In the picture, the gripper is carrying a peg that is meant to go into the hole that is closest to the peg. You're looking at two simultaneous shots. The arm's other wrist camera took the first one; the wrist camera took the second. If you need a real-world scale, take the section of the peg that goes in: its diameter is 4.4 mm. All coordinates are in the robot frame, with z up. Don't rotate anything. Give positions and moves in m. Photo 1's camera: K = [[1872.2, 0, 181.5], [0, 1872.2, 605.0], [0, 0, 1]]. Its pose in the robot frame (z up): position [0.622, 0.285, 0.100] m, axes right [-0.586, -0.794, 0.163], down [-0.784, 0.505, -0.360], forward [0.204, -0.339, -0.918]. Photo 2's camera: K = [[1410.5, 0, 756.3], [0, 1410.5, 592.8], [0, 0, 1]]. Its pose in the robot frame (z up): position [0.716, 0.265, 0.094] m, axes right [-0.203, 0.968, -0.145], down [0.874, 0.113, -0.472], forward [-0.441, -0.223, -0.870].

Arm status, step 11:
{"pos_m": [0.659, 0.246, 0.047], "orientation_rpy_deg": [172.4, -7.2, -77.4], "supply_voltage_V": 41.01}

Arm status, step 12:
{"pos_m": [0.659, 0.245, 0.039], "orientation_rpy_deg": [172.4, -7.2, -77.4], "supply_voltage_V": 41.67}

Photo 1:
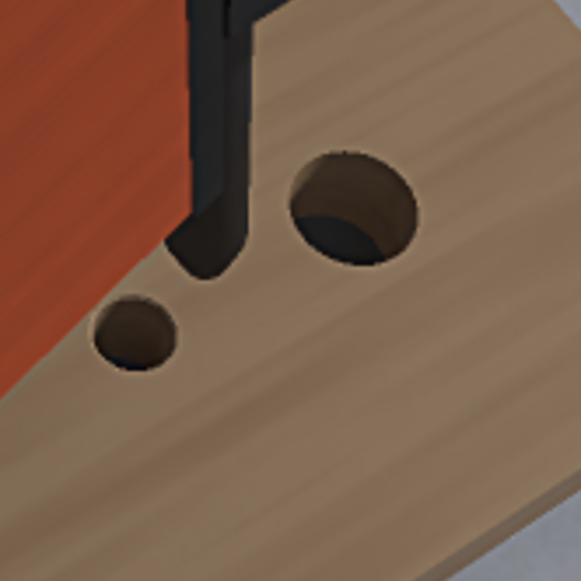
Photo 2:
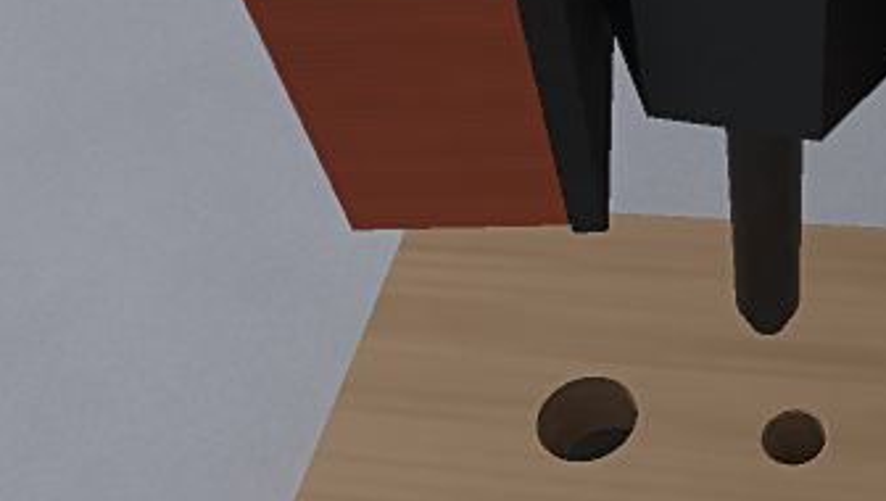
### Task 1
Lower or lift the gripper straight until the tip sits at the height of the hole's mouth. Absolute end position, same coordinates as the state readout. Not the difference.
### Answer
[0.659, 0.245, 0.028]
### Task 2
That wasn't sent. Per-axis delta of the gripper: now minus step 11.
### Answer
[0.000, -0.001, -0.008]
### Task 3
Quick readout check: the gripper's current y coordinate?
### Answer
0.245 m
